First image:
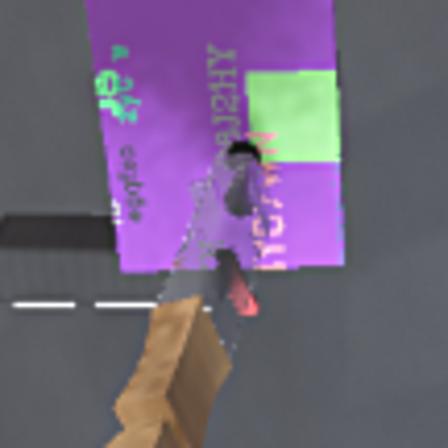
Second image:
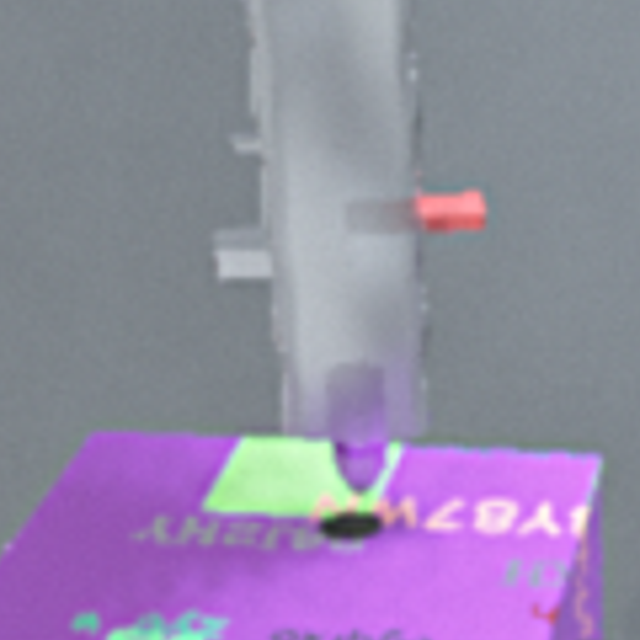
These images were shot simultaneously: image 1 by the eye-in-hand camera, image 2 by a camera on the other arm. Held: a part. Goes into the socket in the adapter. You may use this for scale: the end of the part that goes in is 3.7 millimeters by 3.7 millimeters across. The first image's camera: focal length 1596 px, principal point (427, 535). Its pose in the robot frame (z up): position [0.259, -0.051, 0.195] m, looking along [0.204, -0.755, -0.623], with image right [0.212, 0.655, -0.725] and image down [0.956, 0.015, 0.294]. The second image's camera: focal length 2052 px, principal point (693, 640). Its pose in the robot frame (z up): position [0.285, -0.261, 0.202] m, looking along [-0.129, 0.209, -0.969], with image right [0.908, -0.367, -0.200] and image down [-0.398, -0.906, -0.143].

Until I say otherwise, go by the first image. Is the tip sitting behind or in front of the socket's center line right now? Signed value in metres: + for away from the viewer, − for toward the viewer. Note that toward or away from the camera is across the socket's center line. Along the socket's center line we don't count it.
0.000

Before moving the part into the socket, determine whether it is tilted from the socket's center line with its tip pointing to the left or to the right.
right

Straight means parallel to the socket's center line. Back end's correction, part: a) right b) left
a

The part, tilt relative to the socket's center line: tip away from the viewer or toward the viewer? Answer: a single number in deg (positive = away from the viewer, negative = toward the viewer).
-4

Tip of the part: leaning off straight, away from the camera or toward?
Toward

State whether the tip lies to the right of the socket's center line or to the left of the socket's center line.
right

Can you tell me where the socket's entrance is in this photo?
(243, 156)

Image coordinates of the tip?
(251, 169)

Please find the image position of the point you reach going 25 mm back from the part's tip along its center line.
(215, 272)

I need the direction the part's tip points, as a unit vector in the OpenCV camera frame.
[0.08, -0.63, 0.77]

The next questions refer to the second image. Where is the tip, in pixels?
(361, 487)

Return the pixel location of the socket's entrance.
(350, 525)

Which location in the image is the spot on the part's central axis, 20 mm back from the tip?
(344, 221)

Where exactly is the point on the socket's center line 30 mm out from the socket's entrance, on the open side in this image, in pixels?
(310, 87)

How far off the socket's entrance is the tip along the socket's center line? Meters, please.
0.002 m

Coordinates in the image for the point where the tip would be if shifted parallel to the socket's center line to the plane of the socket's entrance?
(364, 518)

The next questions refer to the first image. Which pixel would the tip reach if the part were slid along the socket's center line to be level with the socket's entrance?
(252, 161)
